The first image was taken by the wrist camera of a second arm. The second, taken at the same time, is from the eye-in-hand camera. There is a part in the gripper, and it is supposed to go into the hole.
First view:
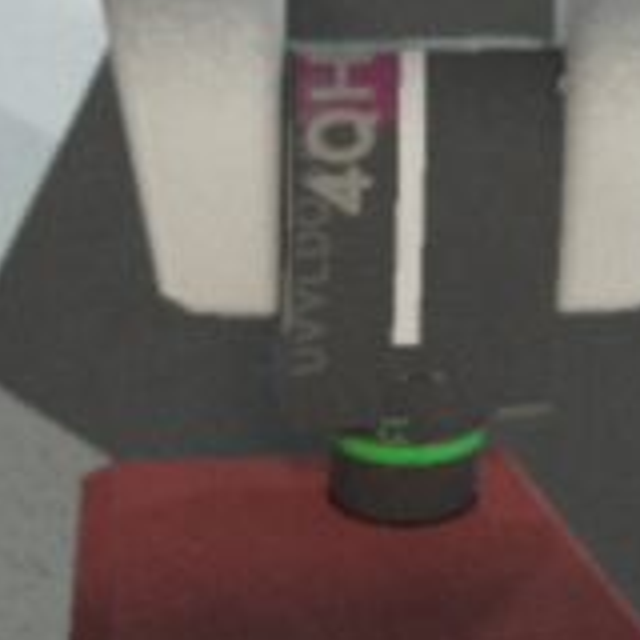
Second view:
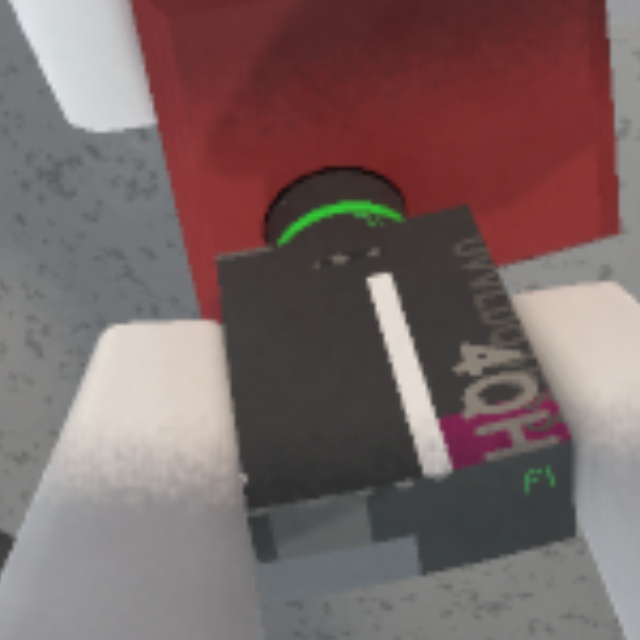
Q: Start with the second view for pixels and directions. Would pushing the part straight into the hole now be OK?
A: Yes. It's lined up and straight, so slide it straight in.
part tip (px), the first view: (402, 491)
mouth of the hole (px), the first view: (402, 494)
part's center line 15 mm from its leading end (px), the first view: (414, 262)
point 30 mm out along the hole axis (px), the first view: (419, 11)
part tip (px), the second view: (335, 225)
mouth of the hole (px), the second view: (335, 223)
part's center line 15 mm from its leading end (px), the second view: (374, 369)
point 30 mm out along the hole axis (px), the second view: (424, 556)
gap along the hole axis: 0 mm
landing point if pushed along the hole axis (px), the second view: (335, 223)
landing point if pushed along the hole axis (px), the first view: (402, 494)
